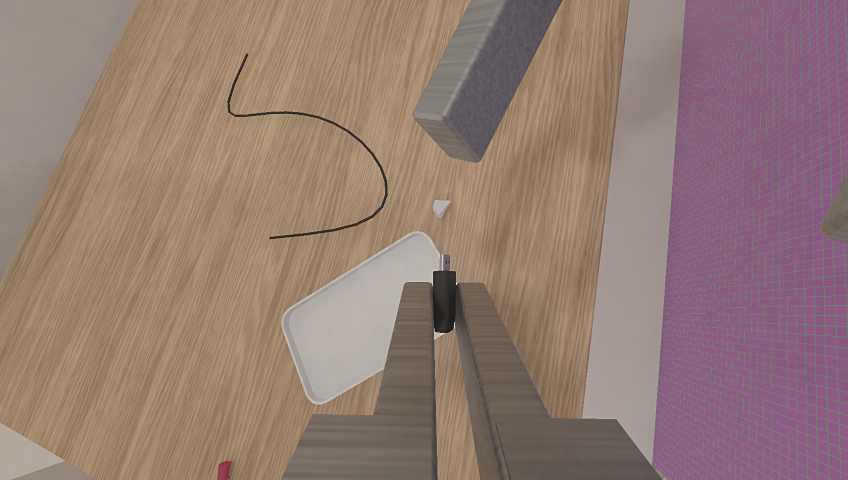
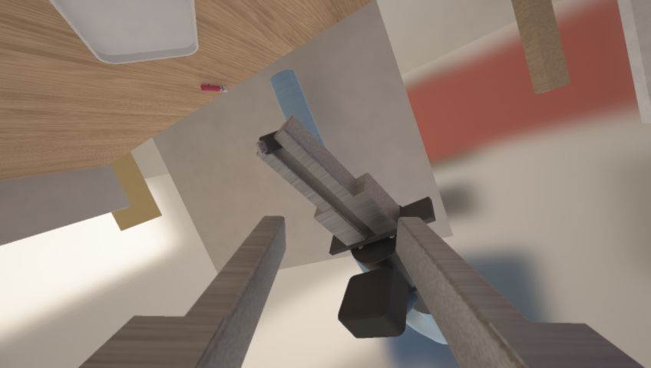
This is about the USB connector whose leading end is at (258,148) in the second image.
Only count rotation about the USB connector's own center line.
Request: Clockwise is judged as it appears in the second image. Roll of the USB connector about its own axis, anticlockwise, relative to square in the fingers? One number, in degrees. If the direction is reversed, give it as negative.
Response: -21
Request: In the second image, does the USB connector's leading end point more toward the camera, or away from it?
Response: Toward
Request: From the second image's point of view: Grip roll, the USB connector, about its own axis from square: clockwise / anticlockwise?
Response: Clockwise
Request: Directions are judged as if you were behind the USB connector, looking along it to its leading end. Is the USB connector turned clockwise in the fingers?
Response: No
